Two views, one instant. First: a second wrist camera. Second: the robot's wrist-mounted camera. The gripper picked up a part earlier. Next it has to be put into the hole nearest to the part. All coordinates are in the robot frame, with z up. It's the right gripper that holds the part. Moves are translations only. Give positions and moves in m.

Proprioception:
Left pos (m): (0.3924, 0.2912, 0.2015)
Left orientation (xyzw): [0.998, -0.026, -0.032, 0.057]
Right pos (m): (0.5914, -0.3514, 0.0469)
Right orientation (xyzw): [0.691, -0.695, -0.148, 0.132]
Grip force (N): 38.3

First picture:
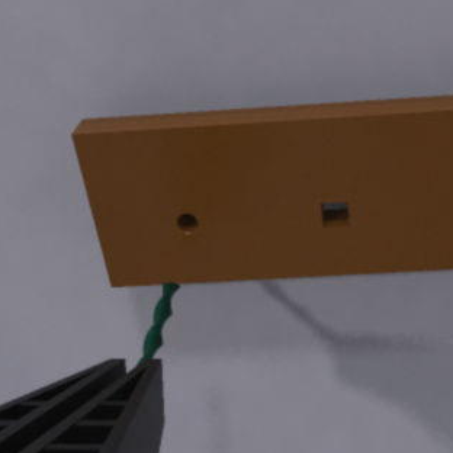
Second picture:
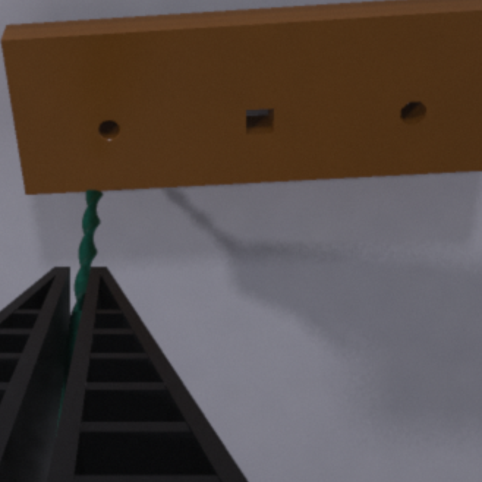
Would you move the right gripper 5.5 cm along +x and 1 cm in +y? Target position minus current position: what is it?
(0.0550, 0.0100, 0.0000)
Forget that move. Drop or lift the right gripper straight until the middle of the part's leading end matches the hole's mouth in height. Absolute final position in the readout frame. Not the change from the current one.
(0.5914, -0.3514, 0.0396)
